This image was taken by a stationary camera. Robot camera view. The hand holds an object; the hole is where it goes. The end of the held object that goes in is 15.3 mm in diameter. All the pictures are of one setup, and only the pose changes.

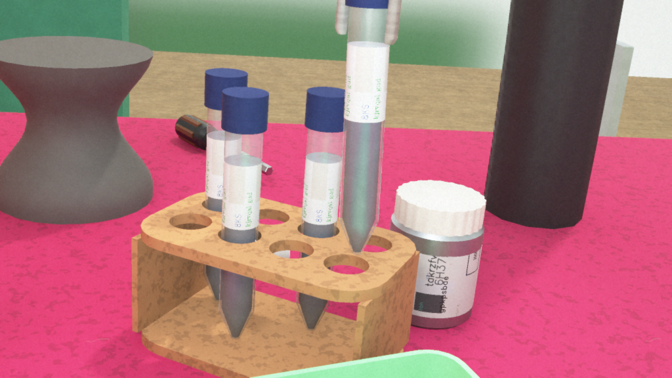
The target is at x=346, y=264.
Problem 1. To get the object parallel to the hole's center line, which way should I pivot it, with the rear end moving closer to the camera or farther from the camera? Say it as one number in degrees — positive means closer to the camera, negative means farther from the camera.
+1

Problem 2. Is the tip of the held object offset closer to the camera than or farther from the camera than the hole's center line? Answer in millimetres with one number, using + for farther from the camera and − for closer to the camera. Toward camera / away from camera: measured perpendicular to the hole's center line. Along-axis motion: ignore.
+1

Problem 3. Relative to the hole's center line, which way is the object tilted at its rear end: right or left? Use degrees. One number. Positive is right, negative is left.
-2
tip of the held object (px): x=356, y=252
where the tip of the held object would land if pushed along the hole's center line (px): x=355, y=264

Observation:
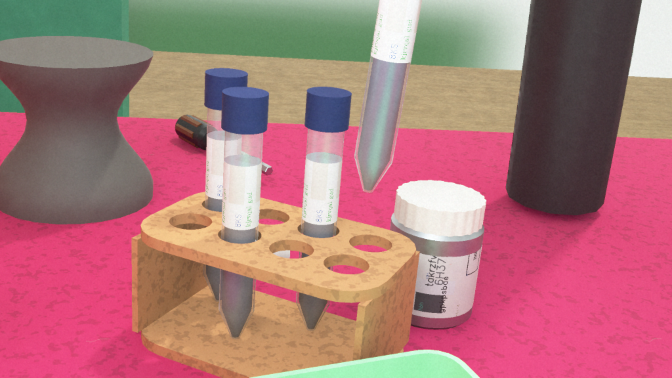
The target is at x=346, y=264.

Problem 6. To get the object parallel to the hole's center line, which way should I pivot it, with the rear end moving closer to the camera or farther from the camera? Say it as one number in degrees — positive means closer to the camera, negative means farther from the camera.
-1

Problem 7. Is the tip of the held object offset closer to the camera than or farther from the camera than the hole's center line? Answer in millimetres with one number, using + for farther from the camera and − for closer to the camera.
+15

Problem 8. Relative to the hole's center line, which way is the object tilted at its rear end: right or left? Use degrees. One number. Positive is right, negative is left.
+4
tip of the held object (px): x=367, y=190
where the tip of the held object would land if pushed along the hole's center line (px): x=361, y=250

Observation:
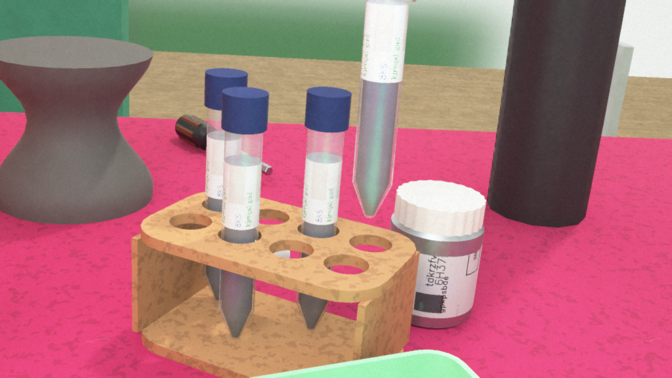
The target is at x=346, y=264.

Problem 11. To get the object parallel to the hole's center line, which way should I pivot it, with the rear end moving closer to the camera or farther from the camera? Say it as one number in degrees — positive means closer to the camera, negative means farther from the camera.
+1

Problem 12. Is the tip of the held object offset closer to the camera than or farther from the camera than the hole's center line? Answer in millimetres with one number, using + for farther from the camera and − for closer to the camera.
+2

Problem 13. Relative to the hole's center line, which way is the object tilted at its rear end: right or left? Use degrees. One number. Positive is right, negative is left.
-1
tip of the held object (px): x=369, y=216
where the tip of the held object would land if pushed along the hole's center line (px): x=364, y=263
